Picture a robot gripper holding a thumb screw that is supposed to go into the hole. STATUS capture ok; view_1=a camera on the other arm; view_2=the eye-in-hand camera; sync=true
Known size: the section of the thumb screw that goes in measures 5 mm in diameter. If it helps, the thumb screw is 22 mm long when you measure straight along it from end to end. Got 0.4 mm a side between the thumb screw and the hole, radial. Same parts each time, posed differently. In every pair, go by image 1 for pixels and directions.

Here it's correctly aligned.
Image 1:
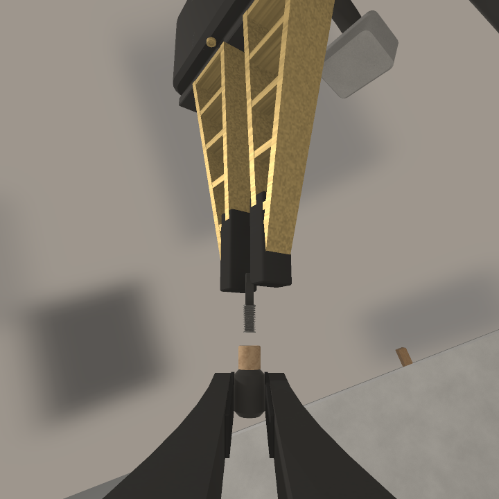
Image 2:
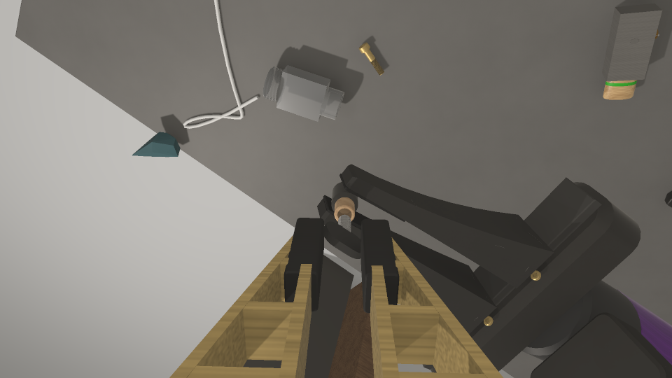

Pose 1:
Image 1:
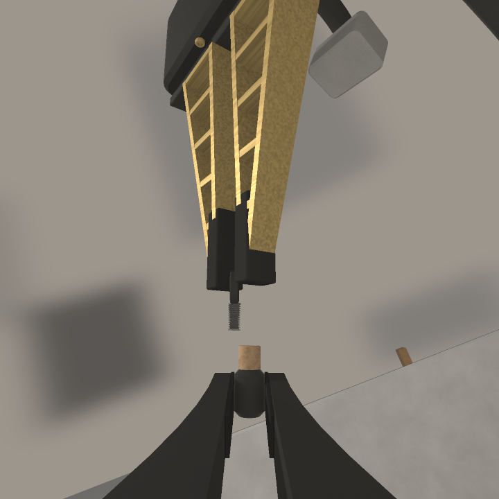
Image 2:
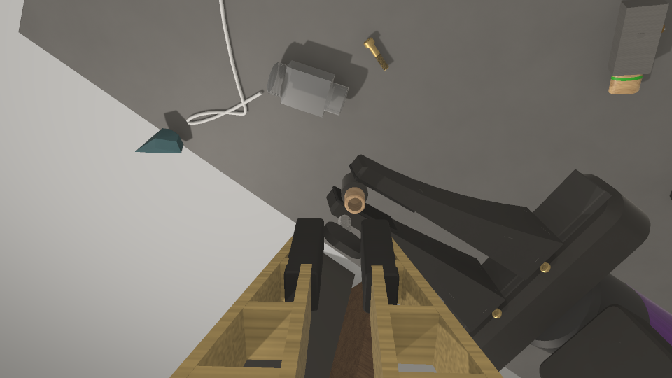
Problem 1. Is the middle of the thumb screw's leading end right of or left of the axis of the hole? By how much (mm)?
Left, 6 mm

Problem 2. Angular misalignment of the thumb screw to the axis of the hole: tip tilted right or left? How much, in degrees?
0°

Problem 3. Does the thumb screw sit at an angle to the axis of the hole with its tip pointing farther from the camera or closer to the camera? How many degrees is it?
0°

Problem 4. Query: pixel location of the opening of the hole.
[249, 345]
